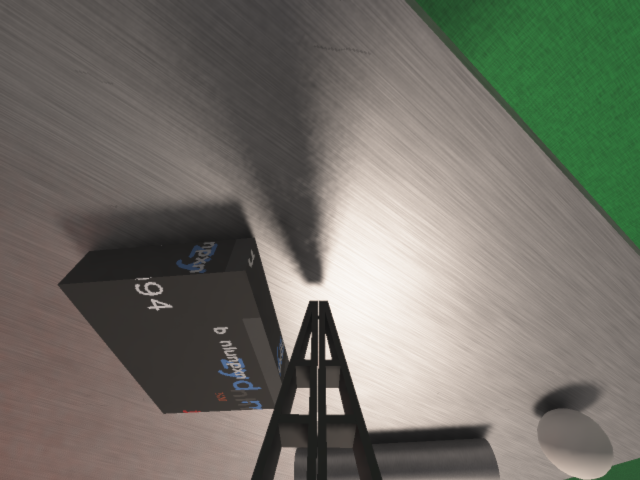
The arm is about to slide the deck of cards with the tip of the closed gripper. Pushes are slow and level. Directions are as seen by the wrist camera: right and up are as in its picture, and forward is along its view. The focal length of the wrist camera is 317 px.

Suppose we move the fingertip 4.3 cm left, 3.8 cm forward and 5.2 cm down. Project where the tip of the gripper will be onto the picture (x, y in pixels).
[239, 387]

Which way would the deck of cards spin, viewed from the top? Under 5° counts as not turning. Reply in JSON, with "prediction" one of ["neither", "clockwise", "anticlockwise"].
{"prediction": "clockwise"}

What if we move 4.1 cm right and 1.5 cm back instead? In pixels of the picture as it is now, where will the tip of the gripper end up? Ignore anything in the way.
[426, 317]
